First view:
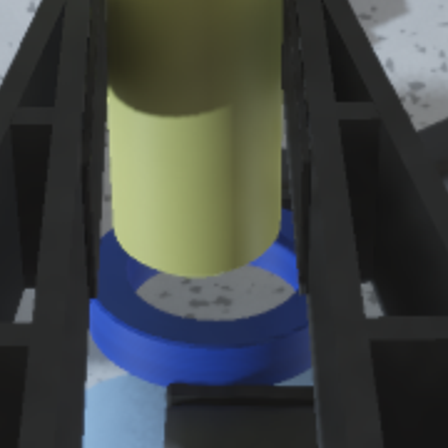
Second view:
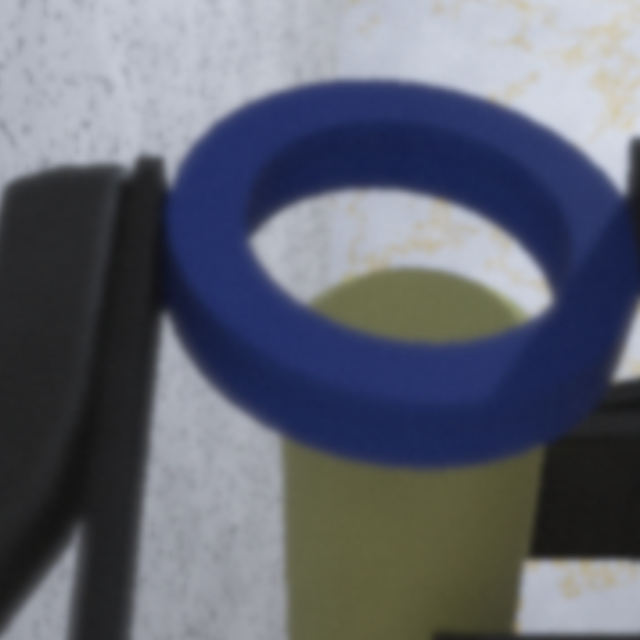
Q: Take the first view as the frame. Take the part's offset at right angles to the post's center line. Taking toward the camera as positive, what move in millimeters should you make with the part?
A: 1.4 mm
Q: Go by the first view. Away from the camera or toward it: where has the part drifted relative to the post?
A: Away from it
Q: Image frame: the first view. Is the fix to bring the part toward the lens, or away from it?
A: Toward the lens, 1.4 mm.
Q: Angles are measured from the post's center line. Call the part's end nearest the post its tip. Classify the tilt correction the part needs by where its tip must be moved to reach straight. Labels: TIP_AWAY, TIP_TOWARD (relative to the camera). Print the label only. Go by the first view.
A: TIP_TOWARD
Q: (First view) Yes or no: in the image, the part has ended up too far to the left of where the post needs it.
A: No
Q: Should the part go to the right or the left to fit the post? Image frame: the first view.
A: It should go to the left.
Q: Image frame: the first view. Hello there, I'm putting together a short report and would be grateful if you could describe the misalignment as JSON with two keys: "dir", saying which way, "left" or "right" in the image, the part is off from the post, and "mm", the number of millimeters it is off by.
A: {"dir": "right", "mm": 1.8}
